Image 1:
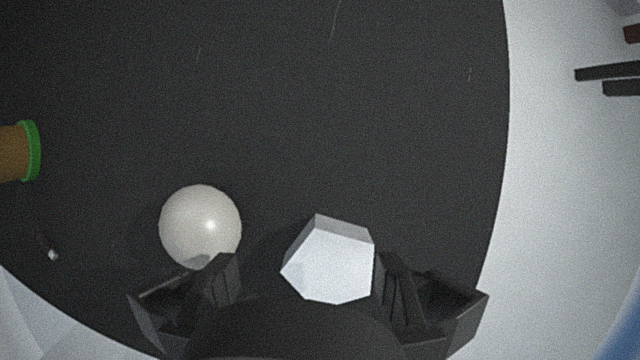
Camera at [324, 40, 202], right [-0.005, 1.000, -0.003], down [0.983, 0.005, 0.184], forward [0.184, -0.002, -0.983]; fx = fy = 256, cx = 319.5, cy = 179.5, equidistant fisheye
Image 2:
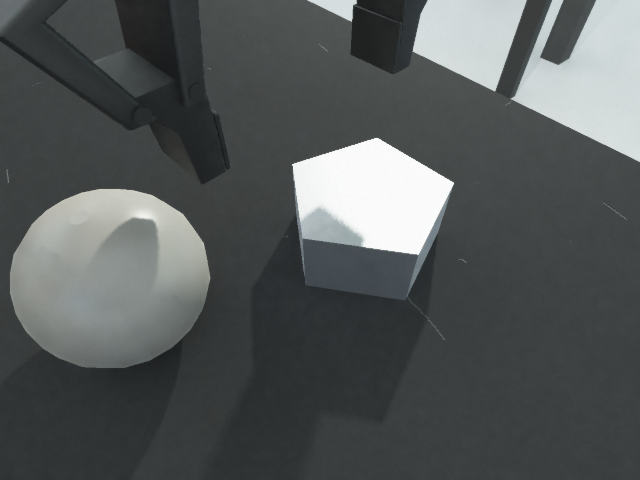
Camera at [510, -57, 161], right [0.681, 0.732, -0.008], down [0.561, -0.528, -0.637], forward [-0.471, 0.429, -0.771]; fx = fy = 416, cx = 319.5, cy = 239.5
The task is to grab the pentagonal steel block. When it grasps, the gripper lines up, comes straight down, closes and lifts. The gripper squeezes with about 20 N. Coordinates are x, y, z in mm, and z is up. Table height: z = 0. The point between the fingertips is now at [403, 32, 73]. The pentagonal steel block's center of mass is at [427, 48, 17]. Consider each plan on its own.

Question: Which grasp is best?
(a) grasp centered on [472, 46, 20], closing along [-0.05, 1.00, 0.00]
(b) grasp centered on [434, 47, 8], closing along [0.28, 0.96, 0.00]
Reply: (b)
